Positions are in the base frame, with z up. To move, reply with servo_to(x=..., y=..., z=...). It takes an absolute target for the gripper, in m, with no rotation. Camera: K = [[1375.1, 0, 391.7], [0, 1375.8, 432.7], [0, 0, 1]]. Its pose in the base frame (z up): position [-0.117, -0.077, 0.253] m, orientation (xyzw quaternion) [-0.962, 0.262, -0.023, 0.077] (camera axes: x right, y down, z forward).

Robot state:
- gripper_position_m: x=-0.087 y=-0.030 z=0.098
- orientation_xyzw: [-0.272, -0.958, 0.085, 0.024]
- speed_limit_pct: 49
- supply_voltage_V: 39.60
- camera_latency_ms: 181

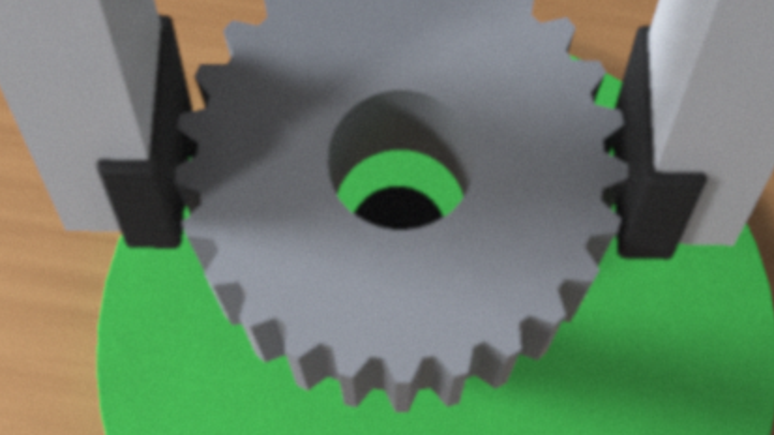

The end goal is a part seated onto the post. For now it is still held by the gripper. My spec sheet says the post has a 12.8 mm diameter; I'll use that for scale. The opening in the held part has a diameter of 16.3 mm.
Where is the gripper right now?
x=-0.087 y=-0.030 z=0.098
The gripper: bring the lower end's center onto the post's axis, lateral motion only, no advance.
servo_to(x=-0.087, y=-0.030, z=0.098)
